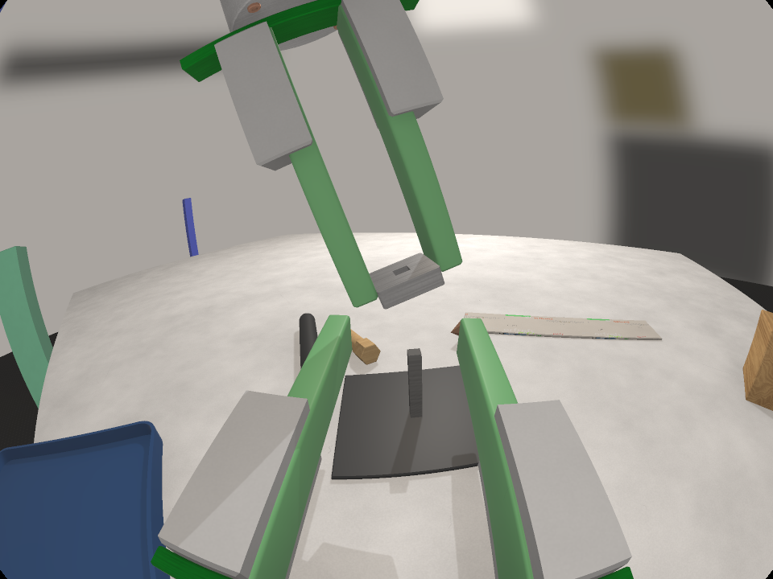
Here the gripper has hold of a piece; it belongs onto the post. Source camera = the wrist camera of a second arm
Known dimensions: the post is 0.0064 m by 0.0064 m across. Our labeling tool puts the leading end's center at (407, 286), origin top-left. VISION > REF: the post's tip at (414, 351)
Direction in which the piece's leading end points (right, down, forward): [0.34, 0.86, 0.37]
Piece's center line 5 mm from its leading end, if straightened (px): (406, 275)
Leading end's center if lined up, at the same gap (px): (411, 285)
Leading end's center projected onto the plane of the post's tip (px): (410, 353)
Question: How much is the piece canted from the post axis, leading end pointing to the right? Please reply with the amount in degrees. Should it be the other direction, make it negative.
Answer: 15.7
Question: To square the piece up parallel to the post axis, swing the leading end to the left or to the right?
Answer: Left
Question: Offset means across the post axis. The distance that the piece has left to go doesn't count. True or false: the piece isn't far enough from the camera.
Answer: True
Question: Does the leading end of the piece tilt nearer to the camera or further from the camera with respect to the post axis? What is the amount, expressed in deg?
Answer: Further, 6.9 degrees
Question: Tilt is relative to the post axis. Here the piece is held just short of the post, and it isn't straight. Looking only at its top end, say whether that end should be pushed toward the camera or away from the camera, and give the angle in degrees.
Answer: Away from the camera, 6.9°
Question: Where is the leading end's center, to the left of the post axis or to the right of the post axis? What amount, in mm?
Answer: Left, 2 mm
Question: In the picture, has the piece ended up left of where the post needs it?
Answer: Yes
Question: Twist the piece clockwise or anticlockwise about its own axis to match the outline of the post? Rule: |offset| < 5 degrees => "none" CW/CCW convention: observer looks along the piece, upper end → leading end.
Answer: Clockwise
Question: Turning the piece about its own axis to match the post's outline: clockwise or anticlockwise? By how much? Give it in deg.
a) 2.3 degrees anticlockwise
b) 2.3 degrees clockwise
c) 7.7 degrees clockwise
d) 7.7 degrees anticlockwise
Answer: c
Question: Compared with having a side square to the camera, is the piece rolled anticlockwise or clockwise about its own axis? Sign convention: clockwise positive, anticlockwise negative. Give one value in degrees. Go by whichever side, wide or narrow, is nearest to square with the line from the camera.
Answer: -7.2
